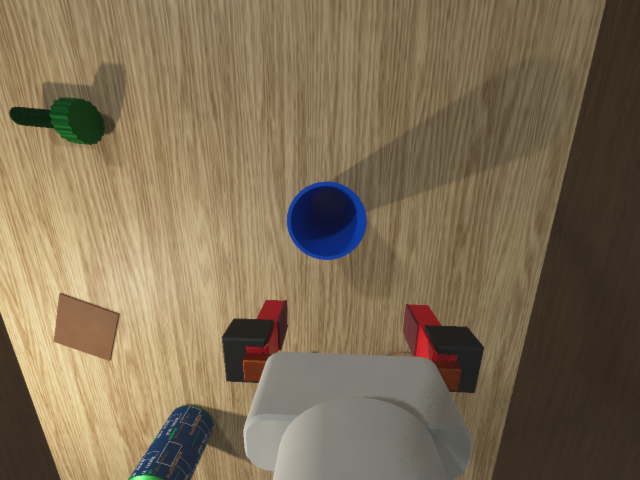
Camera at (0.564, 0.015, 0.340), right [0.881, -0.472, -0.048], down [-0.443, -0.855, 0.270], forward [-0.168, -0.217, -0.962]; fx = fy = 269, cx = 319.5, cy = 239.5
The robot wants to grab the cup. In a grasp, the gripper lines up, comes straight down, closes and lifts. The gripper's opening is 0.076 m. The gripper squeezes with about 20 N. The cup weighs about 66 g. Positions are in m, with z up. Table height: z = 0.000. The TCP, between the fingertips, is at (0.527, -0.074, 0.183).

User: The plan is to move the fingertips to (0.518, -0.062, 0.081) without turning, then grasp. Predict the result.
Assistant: It slips out as the fingers close.
